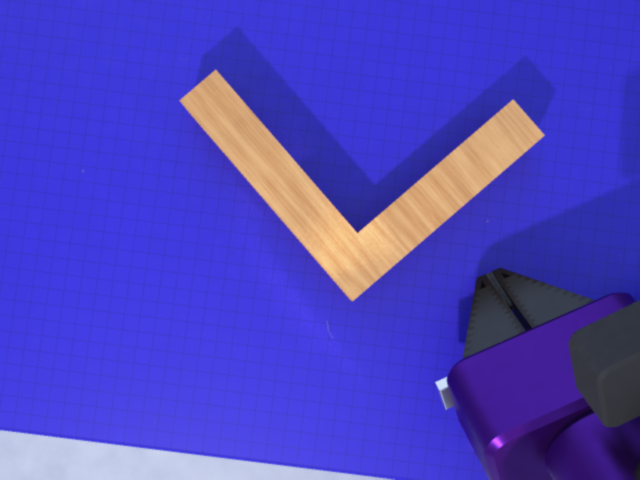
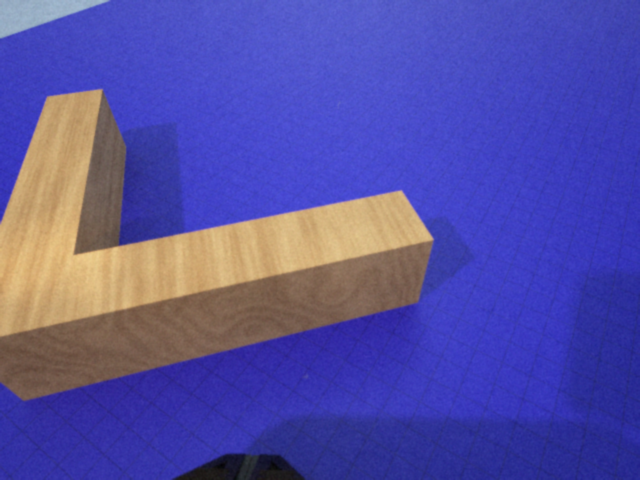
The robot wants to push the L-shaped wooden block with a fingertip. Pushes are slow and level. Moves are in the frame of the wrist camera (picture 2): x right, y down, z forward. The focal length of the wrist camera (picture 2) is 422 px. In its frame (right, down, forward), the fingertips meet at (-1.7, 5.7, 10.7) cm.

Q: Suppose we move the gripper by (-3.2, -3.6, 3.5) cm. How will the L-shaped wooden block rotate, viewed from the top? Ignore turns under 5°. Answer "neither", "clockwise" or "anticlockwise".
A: neither
